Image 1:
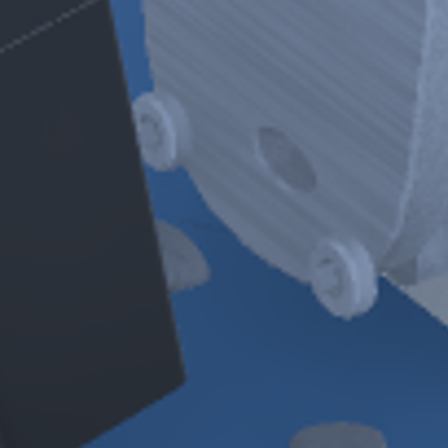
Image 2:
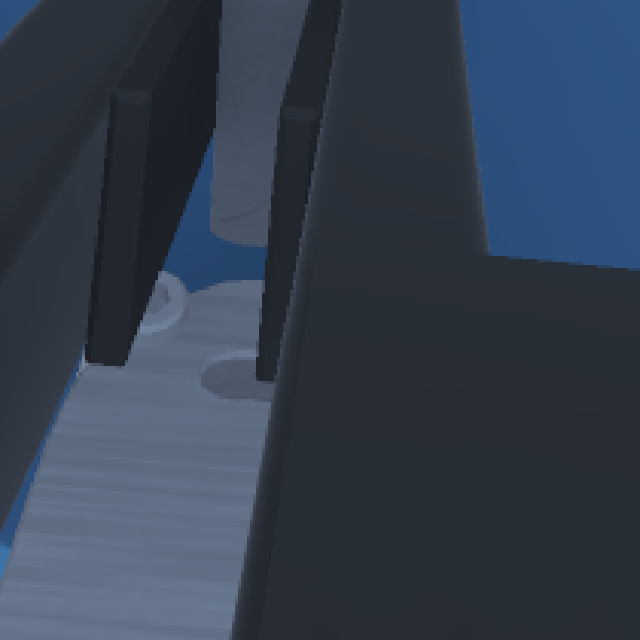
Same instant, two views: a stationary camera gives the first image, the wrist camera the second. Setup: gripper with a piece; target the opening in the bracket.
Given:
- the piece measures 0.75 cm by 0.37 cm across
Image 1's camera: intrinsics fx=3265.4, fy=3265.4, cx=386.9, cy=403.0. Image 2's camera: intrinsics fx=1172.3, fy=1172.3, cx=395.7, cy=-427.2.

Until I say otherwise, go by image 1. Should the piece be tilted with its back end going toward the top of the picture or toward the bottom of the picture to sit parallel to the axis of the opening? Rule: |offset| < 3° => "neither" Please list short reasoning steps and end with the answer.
Tip at (181, 252)
10 mm back along its center line: (75, 286)
If it were straight, that would be at (75, 286)
The difference has a component of 0.0 px toward the bottom of the picture
At about 13.02 px/mm, that's 0.0 / 13.02 = 0.0 mm
Its back end leans asin(0.0 / 10) = 0° that way
Answer: neither
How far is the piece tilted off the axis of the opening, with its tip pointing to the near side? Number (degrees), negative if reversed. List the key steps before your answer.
If it were straight, the piece would be seen about 59° from end-on
It's seen about 59° from end-on
Its back end leans 59 - 59 = 0°
Answer: 0
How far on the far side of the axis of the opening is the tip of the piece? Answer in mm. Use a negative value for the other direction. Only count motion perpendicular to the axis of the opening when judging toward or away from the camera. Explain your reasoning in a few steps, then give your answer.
Image 1: tip at (181, 252), opening at (284, 162)
Image 2: tip at (253, 228), opening at (249, 376)
Let g be the gap along the axis, d the offset away from image 1's camera, and s the offset downward in image 1
s ≈ 4.4 mm
In image 1 it looks 9.8 mm out along the axis: 0.84 g + 0.55 d - 0.01 s = 9.8
In image 2 it looks -0.5 mm across the axis (right is positive): 0.83 d - 0.56 s = -0.5
Solving: g = 10.2 mm, d = 2.4 mm
Answer: +2.4
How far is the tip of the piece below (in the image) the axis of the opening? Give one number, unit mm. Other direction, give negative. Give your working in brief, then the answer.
Tip at (181, 252), opening at (284, 162)
Gap along the axis ≈ 10.2 mm
Pushed straight in, it lands at (285, 218)
Its miss has a component of 54.6 px toward the bottom of the picture
Scale that way ≈ 12.53 px/mm
Offset = 54.6 / 12.53 = 4.4 mm
Answer: +4.4
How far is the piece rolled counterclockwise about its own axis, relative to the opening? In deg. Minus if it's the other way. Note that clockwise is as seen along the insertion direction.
-1
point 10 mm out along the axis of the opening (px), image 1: (181, 193)
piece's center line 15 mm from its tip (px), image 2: (263, 77)
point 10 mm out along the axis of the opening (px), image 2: (256, 278)
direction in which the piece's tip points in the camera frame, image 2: [-0.08, 0.97, 0.24]
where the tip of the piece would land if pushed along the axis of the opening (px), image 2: (247, 325)
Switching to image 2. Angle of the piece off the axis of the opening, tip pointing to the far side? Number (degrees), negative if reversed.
0
